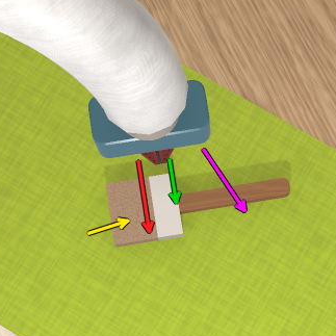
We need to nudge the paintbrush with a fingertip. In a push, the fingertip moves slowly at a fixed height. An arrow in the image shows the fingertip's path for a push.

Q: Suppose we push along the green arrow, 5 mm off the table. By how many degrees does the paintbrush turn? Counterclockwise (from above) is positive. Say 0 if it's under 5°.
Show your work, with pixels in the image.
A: The push goes from (169, 160) to (176, 201).
In the image, it goes mostly down.
The center of mass is at (175, 205).
The push's line passes through the center of mass.
Pushing down, through the center of mass, slides it with almost no turn.
Answer: 0
